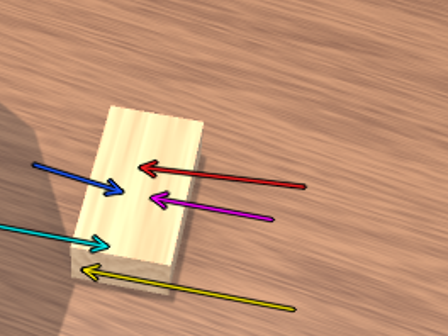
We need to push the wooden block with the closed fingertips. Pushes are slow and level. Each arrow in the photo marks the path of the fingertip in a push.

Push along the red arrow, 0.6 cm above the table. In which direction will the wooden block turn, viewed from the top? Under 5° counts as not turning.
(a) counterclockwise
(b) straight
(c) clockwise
a
